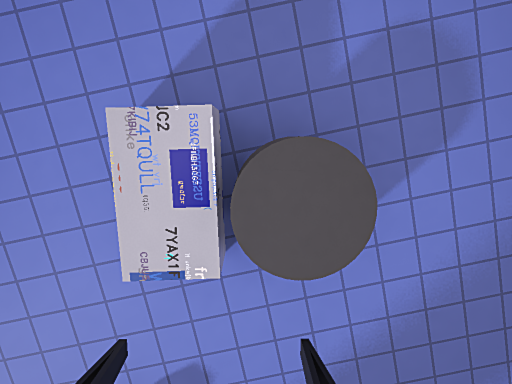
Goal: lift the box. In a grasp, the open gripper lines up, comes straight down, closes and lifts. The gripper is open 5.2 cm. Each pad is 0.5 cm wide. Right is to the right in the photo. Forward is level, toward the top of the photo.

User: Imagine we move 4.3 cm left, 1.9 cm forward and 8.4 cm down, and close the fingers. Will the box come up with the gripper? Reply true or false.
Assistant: false

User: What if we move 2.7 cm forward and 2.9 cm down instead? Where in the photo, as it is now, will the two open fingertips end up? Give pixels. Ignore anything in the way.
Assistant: (150, 233) and (290, 233)

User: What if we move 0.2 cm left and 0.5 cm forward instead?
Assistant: (119, 333) and (293, 333)

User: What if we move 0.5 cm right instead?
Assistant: (144, 346) and (317, 345)

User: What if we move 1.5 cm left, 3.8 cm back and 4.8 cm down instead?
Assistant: (136, 357) and (249, 357)

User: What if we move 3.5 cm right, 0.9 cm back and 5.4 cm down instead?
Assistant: (245, 291) and (357, 291)

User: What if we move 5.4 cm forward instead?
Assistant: (115, 168) and (304, 169)
